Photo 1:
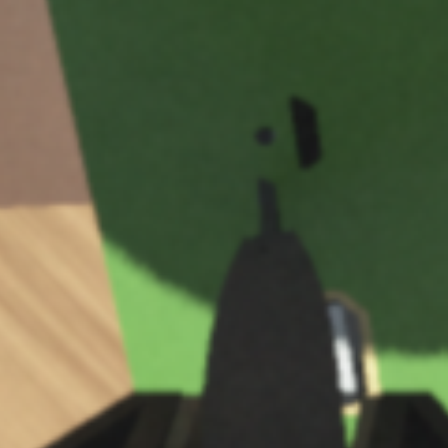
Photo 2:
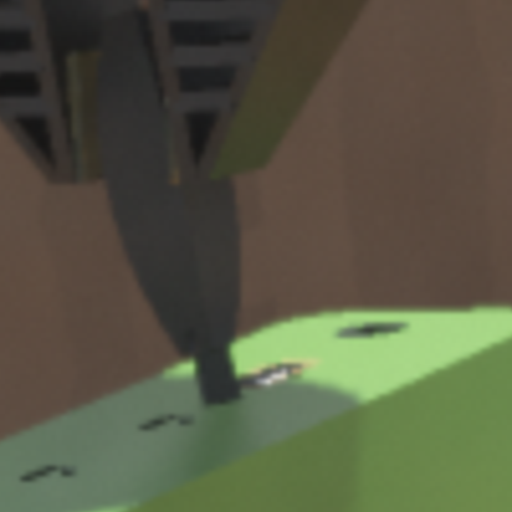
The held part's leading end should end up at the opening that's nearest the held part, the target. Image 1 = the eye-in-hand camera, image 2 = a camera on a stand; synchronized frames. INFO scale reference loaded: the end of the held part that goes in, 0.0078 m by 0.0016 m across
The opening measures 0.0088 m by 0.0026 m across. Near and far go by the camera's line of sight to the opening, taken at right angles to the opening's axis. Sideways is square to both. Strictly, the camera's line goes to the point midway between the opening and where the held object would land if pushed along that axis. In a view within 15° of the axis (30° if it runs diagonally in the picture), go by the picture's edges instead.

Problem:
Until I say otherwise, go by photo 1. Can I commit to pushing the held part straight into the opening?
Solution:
Not yet. Tilt the held part's back end 15° to the left, pivoting on its leading end. Roll it 3° anticlockwise, as seen from its back end. Move the held part 1.1 mm to the right and 8.9 mm toward the viewer. Then guide it straight in.
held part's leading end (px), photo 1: (269, 203)
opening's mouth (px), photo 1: (306, 133)
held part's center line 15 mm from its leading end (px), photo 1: (274, 320)
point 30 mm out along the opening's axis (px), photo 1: (229, 356)
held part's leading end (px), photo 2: (220, 403)
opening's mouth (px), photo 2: (157, 422)
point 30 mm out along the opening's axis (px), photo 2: (132, 181)
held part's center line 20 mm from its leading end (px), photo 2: (183, 246)
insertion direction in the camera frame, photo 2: [0.12, 0.96, 0.26]
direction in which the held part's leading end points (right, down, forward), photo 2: [0.23, 0.97, 0.02]
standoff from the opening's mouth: 0.6 mm
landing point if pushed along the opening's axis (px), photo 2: (220, 408)
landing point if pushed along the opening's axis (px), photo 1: (271, 200)
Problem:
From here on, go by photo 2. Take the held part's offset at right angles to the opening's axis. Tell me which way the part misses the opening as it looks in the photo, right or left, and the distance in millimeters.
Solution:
Right, 7.9 millimeters
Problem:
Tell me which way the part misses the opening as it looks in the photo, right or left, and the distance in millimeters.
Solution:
Right, 7.9 millimeters
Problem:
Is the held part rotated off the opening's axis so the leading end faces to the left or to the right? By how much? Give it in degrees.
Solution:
7° right
